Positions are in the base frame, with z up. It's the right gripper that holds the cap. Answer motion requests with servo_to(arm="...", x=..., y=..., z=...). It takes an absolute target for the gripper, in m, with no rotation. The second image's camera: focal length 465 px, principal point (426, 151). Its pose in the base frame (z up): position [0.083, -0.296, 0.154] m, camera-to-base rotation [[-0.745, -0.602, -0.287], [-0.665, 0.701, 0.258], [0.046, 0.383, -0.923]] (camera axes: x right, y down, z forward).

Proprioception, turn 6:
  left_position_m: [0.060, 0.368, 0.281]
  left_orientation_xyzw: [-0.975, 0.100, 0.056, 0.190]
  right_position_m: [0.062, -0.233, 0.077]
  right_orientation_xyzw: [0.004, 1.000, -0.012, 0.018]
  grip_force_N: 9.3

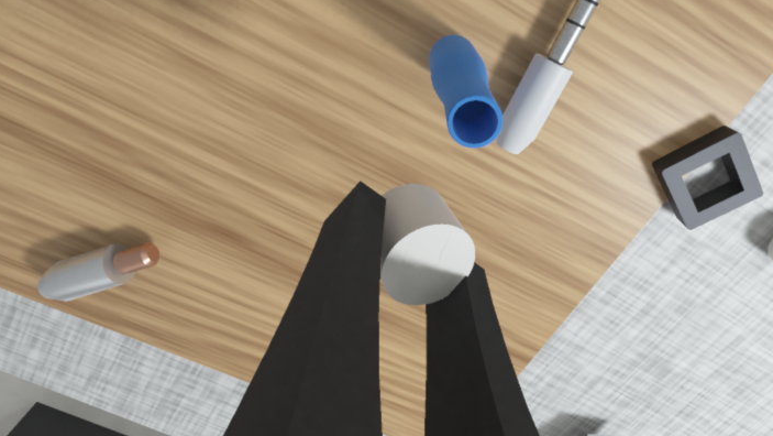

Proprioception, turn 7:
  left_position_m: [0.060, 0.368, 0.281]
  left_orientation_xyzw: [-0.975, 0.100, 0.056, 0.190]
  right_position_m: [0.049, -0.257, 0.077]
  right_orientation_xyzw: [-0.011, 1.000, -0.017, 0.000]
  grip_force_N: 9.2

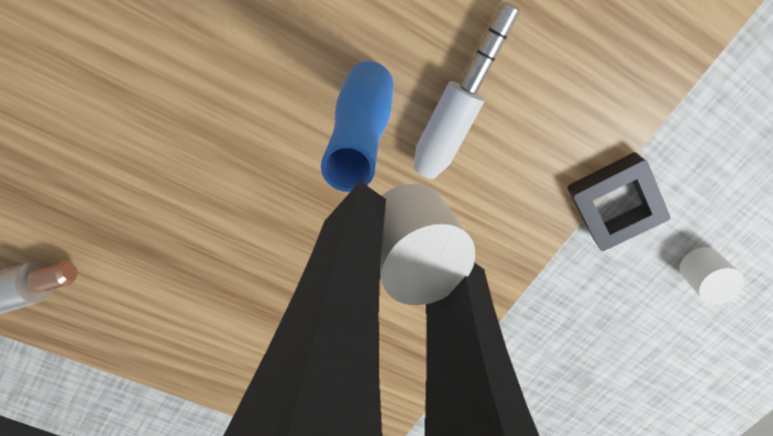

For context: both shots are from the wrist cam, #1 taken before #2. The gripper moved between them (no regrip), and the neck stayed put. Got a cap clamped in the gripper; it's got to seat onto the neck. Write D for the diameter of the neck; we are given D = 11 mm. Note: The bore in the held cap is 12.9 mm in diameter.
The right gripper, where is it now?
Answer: [0.049, -0.257, 0.077]
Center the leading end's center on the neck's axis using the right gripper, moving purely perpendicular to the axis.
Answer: servo_to(arm="right", x=0.064, y=-0.256, z=0.077)
